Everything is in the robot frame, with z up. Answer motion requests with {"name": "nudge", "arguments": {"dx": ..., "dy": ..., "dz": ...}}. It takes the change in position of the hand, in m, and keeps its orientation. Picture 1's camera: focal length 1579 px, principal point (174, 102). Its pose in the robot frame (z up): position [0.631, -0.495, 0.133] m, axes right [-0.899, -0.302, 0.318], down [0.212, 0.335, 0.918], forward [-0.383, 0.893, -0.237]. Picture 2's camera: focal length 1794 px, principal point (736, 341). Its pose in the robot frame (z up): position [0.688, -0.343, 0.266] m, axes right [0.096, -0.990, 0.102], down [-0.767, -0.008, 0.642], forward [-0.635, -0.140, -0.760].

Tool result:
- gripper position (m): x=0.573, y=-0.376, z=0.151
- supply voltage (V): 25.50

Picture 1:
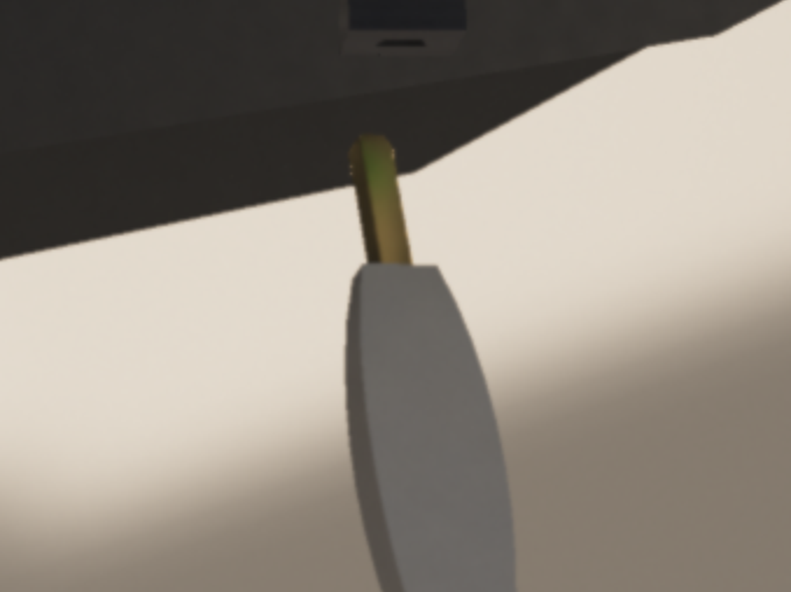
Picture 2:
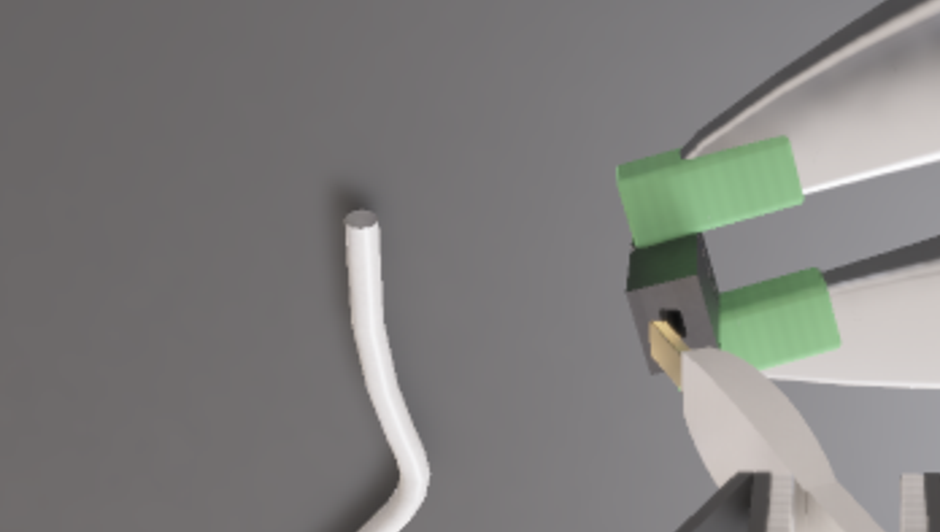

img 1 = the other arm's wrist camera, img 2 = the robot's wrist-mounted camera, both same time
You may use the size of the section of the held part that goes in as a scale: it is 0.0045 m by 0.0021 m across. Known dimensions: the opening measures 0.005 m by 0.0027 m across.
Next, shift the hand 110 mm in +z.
{"name": "nudge", "arguments": {"dx": 0.000, "dy": 0.000, "dz": 0.110}}

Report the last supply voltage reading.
25.50 V

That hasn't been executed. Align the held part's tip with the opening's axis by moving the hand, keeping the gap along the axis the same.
{"name": "nudge", "arguments": {"dx": -0.002, "dy": -0.002, "dz": 0.001}}
